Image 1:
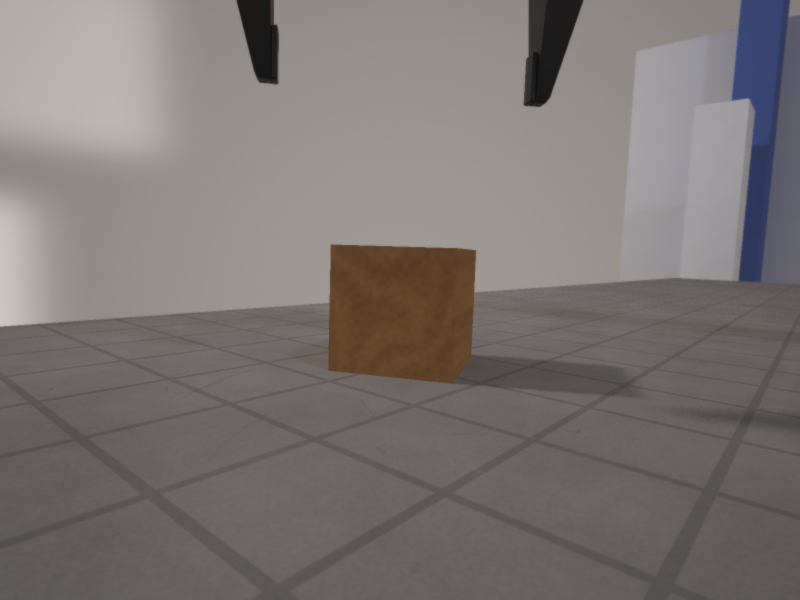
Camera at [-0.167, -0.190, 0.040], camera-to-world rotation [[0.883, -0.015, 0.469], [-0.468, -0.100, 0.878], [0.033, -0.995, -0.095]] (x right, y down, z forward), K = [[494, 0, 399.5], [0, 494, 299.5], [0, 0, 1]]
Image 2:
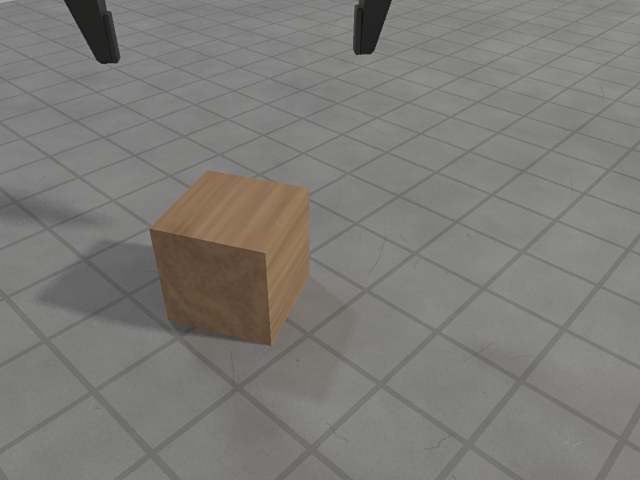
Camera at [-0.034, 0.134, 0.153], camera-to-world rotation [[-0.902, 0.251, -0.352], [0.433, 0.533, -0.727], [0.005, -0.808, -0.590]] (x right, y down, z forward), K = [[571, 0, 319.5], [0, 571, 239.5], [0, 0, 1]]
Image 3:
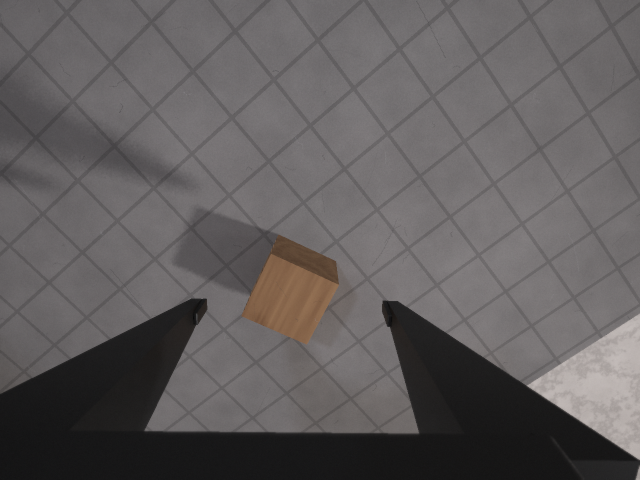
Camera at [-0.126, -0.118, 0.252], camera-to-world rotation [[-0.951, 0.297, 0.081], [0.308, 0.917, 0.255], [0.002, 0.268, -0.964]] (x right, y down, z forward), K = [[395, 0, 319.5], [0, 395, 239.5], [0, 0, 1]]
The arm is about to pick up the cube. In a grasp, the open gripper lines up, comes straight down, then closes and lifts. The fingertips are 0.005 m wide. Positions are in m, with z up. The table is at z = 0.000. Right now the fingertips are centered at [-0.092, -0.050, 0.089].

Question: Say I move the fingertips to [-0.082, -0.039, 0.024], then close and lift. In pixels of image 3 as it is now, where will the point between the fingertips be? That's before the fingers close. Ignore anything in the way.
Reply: [291, 281]

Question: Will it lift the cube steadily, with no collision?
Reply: Yes.
